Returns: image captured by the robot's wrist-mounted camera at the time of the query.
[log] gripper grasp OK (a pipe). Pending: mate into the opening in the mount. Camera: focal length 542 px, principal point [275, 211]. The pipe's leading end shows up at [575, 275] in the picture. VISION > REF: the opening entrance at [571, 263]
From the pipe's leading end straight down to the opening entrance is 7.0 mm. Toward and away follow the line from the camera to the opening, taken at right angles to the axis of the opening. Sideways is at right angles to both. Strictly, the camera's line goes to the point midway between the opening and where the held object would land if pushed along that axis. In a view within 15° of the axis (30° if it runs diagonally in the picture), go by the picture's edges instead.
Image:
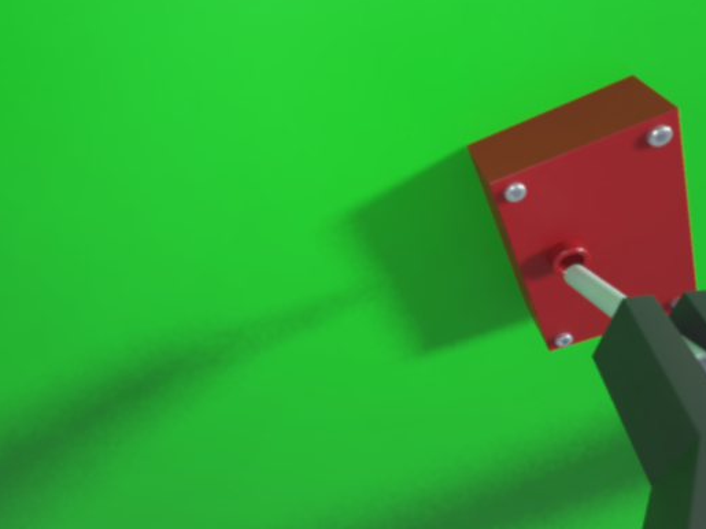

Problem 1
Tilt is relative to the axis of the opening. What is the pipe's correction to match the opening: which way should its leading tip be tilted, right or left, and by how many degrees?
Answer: Right, 12 degrees
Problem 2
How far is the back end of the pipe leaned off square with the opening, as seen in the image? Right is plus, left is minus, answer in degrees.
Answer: 12°
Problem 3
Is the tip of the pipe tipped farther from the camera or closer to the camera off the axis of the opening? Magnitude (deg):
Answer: 18° farther
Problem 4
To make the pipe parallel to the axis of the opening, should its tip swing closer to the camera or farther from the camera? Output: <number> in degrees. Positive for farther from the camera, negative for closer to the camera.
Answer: -18
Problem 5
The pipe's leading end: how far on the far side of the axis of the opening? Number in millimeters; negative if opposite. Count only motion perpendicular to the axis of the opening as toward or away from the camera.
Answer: -3.2
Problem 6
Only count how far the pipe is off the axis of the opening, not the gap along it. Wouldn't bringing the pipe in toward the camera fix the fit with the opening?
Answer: No
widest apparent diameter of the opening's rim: 26 px
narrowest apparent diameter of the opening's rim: 16 px
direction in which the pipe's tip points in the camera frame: [0.03, -0.26, 0.97]
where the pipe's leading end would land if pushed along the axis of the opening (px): [564, 258]
